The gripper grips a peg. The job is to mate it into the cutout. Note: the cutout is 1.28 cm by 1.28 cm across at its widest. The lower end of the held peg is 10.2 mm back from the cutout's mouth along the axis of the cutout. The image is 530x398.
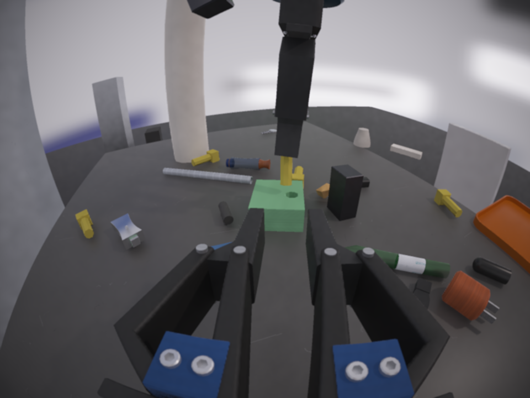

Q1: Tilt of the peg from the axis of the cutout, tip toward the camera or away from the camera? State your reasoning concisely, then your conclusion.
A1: If it were straight, the peg would be seen about 63° from end-on
It's seen about 77° from end-on
Its top leans 77 - 63 = 14° away from the camera, so its tip points toward the camera
Answer: Toward
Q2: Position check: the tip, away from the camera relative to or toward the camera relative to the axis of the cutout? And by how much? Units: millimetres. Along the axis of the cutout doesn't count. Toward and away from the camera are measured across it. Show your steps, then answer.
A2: Tip at x=286, y=184, cutout at x=291, y=194
Gap along the axis ≈ 10.2 mm
Pushed straight in, it lands at x=285, y=193
Its miss has a component of 1.2 px away from the camera
Scale that way ≈ 0.47 px/mm
Offset = 1.2 / 0.47 = 2.6 mm
Answer: Away, 2.6 mm
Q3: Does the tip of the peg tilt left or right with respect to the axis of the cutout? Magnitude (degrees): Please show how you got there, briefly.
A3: Tip at x=286, y=184
20 mm back along its center line: x=286, y=165
If it were straight, that would be at x=286, y=166
The difference has a component of 0.0 px left
At about 1.0 px/mm, that's 0.0 / 1.0 = 0.0 mm
Its top leans asin(0.0 / 20) = 0° that way
Answer: 0°
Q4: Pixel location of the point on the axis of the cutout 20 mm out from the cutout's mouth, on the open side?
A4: x=292, y=177
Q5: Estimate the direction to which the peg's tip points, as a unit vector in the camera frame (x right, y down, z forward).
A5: [0.00, 0.96, 0.29]
